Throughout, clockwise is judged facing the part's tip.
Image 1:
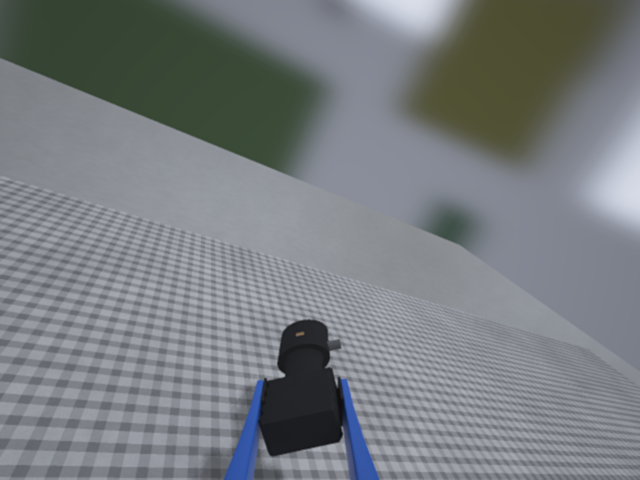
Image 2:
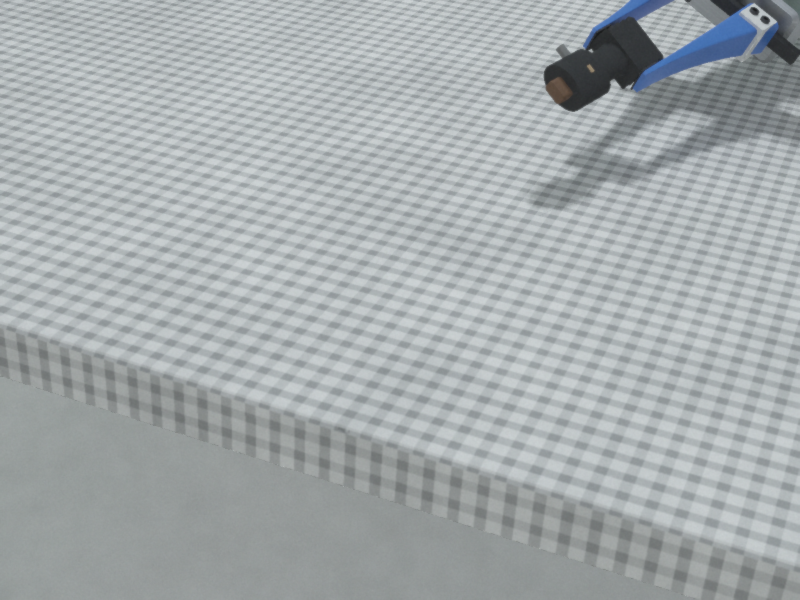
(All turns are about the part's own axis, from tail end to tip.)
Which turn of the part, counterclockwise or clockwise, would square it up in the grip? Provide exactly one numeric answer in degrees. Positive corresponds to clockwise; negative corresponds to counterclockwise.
-14
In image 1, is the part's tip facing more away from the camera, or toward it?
away
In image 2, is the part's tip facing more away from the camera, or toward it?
toward
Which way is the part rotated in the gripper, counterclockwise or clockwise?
clockwise
